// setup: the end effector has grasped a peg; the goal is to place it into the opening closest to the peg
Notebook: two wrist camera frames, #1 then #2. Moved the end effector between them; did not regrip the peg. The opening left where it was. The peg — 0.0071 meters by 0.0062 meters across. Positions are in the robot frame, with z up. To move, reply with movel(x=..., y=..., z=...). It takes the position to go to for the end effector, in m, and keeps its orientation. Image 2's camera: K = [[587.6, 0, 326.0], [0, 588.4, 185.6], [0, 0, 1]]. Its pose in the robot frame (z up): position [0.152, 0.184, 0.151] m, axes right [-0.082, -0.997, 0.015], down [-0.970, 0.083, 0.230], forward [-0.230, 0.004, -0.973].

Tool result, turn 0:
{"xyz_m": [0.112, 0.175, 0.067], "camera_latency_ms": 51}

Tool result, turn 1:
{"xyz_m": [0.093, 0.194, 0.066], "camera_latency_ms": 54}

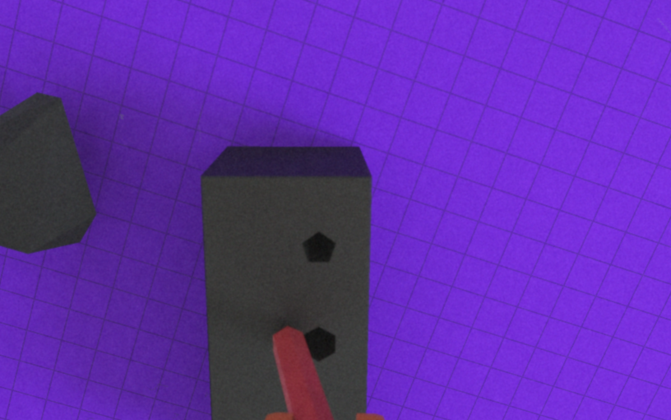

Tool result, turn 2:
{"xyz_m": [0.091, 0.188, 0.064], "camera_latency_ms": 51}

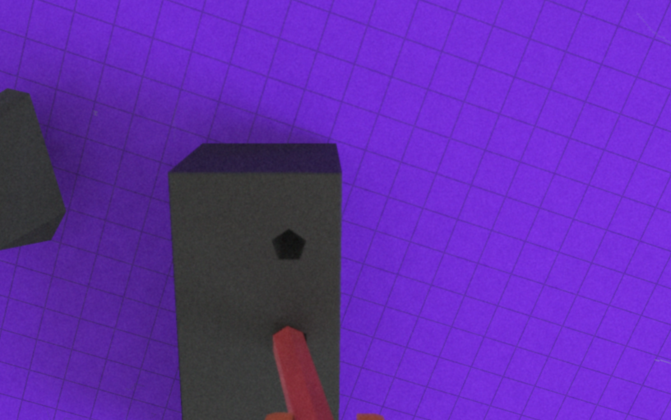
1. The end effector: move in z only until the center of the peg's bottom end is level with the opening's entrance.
movel(x=0.091, y=0.188, z=0.063)
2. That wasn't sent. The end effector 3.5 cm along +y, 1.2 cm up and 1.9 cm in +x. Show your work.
Now at [0.091, 0.188, 0.064]
Move by [0.019, 0.035, 0.012]
x: 0.091 + 0.019 = 0.110
y: 0.188 + 0.035 = 0.223
z: 0.064 + 0.012 = 0.076
Answer: movel(x=0.110, y=0.223, z=0.076)
